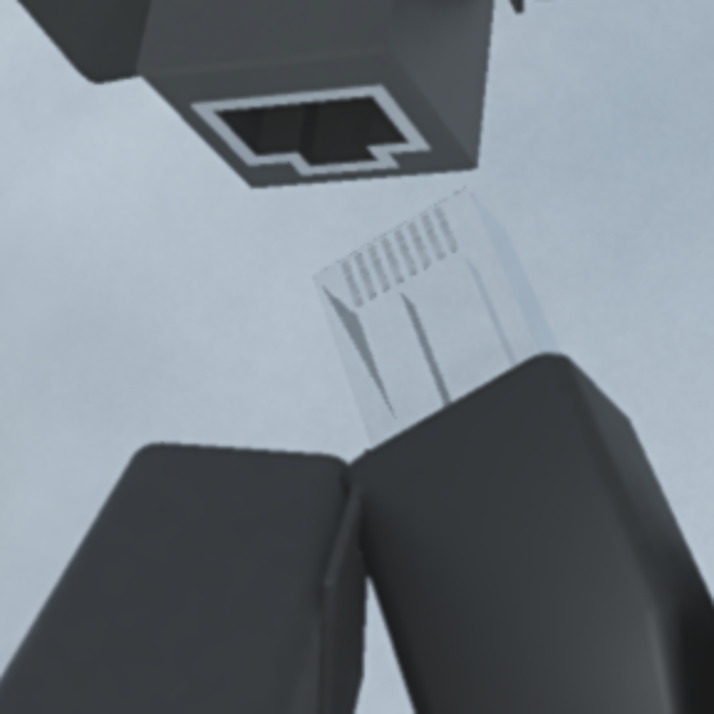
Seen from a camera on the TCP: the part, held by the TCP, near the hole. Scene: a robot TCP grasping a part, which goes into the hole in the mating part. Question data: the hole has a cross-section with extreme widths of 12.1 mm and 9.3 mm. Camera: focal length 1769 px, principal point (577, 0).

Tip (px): (410, 250)
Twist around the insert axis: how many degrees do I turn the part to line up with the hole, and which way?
3.7°, clockwise
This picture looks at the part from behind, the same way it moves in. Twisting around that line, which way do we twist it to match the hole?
Clockwise.
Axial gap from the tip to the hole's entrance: 10.2 mm
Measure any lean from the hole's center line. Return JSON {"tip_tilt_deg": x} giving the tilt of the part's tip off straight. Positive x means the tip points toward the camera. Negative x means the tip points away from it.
{"tip_tilt_deg": -14.2}
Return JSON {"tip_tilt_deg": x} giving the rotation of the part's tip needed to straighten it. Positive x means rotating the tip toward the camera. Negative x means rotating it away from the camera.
{"tip_tilt_deg": 14.2}
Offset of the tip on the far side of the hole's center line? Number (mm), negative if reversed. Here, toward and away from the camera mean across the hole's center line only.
-4.2
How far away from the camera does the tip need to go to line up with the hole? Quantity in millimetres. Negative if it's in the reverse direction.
+4.2
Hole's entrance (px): (312, 126)
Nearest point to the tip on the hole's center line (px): (290, 261)
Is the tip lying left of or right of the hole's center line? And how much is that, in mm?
Right, 7.7 mm
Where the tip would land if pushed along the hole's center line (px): (426, 113)
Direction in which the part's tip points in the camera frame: [-0.37, -0.69, 0.62]
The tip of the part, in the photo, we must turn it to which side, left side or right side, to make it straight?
right
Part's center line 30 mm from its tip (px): (579, 674)
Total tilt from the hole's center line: 26.9°
